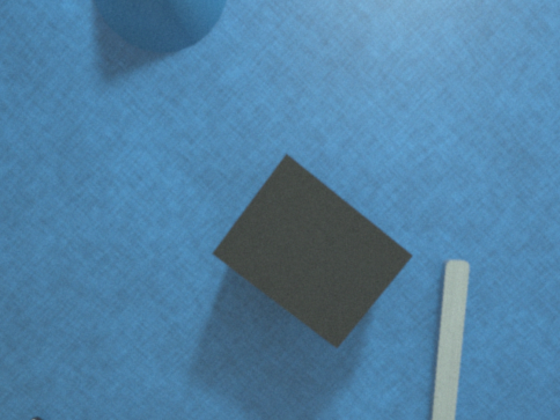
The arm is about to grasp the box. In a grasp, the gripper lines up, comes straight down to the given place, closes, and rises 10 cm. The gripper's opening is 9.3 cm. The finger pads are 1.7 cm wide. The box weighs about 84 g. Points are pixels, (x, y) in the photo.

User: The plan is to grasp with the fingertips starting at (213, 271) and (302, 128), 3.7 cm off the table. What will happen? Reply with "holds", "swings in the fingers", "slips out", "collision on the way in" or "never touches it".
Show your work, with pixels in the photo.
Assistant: Way in: clear.
The fingers overlap it by 3.5 cm from their tips.
Width at the pads: 6.2 cm
Once gripped, the pads press on it about 5° from head-on.
Weight: about 84 g
Center of mass: (312, 249), 3.8 cm horizontally from the middle of where it's gripped
The pads can hold that.
Answer: holds
